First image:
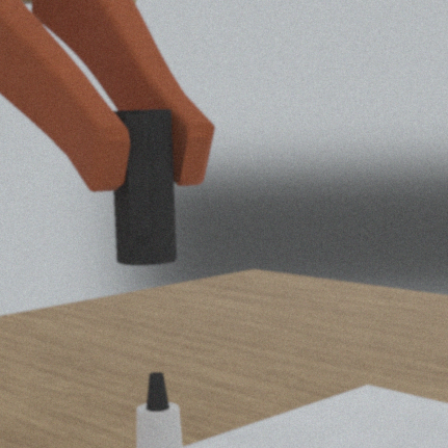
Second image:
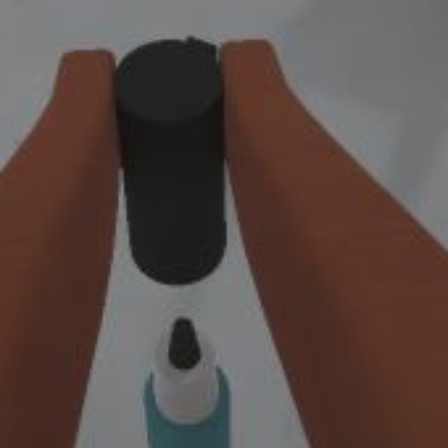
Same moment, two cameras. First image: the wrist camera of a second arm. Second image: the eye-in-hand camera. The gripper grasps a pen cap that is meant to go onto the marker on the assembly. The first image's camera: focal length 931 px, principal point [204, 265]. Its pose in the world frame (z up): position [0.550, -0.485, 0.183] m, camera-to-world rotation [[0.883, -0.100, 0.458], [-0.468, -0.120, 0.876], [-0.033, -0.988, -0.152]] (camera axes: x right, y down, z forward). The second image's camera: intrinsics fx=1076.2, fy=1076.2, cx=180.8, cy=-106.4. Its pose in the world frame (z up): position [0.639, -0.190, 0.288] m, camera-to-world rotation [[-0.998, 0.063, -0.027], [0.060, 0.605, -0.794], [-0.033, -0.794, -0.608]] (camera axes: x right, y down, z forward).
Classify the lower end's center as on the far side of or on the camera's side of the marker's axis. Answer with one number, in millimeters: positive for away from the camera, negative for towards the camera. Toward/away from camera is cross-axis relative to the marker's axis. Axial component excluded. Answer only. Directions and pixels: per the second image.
-3
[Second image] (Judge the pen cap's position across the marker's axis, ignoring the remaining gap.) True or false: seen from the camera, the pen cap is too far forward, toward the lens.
True
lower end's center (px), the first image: [146, 261]
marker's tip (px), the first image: [156, 373]
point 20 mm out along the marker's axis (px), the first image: [152, 291]
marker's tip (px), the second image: [182, 326]
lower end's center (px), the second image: [178, 243]
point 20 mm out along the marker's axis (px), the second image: [178, 255]
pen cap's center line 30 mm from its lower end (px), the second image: [170, 107]
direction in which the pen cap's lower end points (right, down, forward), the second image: [0.03, 0.79, 0.61]
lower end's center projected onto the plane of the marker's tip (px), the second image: [183, 342]
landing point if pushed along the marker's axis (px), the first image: [151, 371]
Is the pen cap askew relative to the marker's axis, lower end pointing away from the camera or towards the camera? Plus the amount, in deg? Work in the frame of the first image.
0°
